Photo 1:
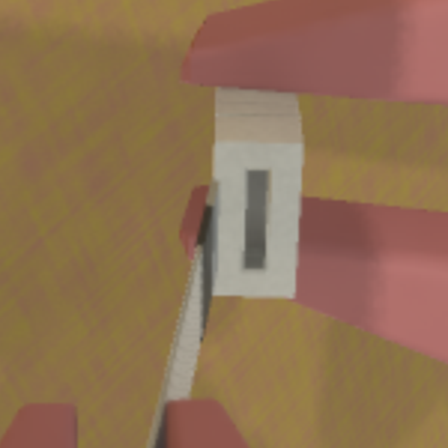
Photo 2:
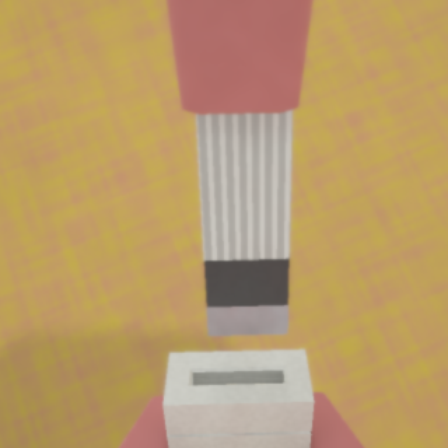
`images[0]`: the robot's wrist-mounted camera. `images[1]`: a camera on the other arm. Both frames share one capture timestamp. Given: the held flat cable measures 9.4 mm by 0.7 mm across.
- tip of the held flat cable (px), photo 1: (214, 226)
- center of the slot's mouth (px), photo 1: (256, 222)
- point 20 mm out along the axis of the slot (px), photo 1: (263, 368)
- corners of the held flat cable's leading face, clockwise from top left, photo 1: (211, 180), (219, 181), (217, 271), (209, 270)
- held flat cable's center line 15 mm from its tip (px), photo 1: (189, 334)
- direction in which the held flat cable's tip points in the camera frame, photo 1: [0.18, -0.41, 0.90]
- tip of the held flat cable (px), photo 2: (247, 333)
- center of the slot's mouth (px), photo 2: (237, 375)
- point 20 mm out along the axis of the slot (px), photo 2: (234, 228)
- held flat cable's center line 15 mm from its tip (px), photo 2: (245, 217)
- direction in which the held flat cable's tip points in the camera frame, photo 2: [0.02, 0.91, 0.42]
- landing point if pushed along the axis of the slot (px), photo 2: (248, 351)
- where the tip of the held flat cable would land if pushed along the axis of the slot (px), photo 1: (214, 209)
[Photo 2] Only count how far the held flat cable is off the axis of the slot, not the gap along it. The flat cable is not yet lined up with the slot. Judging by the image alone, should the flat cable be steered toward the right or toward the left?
Toward the left
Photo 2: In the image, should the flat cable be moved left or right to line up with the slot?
Left
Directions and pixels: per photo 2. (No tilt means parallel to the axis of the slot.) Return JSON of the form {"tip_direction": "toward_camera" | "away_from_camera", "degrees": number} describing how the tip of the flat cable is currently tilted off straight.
{"tip_direction": "toward_camera", "degrees": 6.7}
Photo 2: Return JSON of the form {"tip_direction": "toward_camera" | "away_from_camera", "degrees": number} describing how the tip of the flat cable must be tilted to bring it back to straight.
{"tip_direction": "away_from_camera", "degrees": 6.7}
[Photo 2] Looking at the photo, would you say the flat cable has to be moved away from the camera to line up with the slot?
No
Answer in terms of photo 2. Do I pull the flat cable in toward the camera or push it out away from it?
Pull it in toward the camera, 3.8 mm.
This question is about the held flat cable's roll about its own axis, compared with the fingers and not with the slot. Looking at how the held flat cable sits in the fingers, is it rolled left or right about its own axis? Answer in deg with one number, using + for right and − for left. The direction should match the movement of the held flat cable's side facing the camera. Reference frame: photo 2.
0.0
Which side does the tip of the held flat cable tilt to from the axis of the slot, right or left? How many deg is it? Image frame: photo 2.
0.3° right
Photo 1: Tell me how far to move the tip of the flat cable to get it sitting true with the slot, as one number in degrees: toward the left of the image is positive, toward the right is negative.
6.7°
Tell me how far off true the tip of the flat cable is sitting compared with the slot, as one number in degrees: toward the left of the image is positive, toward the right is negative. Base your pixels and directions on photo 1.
-6.7°
